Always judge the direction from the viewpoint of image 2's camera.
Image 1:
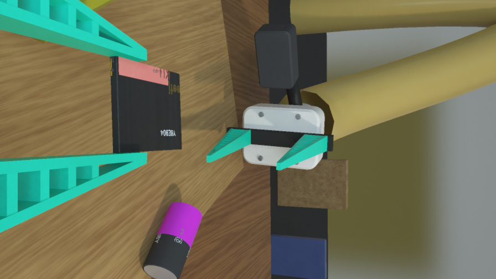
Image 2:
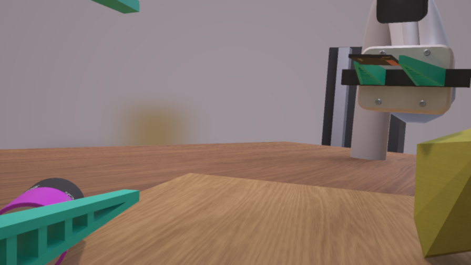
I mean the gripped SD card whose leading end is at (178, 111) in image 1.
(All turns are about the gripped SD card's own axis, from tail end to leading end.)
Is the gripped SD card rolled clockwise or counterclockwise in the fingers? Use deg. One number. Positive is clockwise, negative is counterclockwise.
2
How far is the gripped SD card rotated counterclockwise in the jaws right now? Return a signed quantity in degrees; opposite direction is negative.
-2
